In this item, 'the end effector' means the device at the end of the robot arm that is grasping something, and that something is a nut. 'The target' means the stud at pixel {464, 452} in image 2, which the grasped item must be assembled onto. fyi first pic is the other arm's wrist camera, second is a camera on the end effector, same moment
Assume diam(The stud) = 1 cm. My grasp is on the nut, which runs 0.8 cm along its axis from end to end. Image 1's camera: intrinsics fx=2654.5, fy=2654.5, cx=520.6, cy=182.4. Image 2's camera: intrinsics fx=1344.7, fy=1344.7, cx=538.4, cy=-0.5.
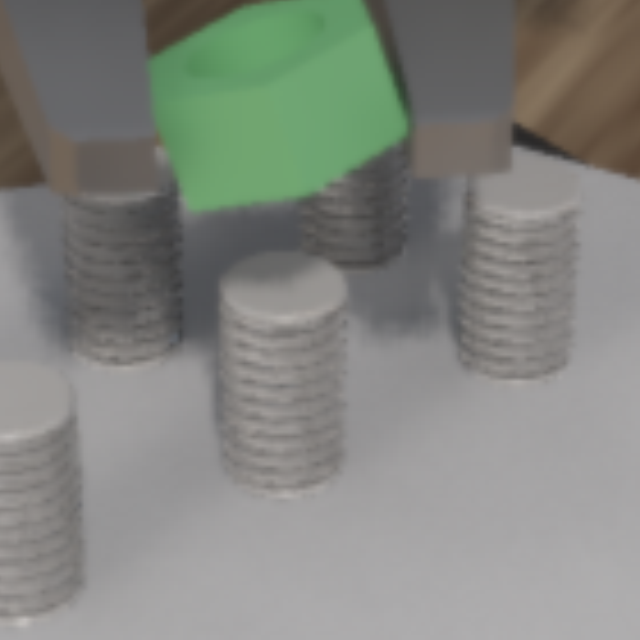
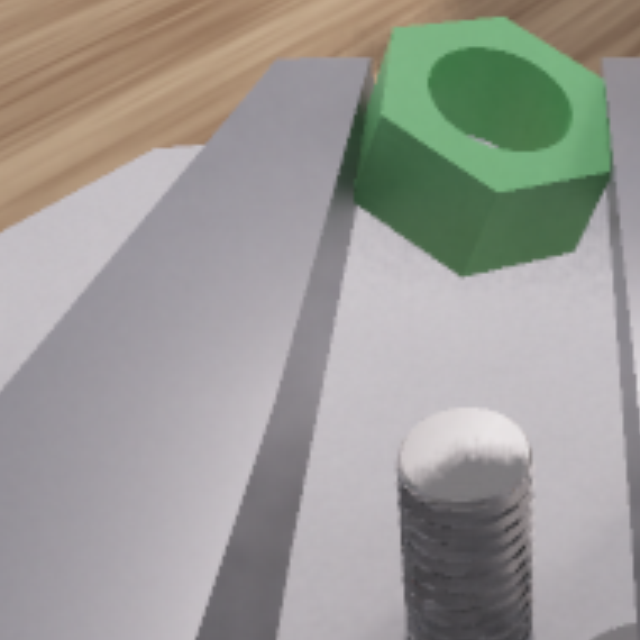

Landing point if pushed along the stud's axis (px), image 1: [295, 349]
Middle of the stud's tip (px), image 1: [283, 282]
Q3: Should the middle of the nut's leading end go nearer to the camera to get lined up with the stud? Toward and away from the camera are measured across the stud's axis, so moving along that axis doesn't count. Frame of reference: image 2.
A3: Yes
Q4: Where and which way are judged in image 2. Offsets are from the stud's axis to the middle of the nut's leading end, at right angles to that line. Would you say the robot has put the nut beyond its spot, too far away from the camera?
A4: Yes
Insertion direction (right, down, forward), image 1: [-0.04, 0.86, 0.51]
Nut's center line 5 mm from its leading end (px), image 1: [271, 89]
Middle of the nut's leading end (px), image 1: [295, 152]
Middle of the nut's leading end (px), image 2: [466, 183]
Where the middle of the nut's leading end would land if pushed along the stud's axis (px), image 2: [471, 365]
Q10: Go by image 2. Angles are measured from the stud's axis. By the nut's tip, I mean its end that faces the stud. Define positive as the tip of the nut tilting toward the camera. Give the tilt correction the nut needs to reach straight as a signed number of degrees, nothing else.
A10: 12
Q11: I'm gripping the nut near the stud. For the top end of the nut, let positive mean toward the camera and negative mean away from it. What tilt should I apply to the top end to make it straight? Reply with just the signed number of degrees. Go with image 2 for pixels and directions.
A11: -12
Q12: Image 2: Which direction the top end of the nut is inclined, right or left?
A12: It is inclined to the right.
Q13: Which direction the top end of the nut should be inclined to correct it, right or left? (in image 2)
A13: It should be inclined to the left.
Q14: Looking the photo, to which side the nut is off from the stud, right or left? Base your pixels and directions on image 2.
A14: Right
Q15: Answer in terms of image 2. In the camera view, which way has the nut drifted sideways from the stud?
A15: To the right
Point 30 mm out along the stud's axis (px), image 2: [453, 84]
